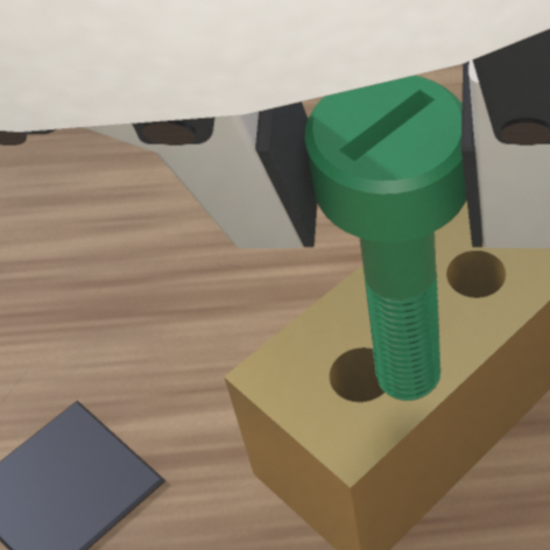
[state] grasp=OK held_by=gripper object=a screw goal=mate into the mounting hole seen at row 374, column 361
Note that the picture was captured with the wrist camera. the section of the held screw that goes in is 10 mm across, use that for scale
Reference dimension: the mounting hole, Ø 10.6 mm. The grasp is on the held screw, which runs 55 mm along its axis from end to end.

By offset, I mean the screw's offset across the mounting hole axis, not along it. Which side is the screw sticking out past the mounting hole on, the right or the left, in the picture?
right
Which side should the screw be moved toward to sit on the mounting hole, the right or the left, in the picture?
left
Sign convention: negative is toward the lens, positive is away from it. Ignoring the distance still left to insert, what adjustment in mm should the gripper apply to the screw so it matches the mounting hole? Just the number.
7.6
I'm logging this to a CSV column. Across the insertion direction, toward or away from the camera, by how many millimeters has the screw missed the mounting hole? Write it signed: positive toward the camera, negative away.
7.6
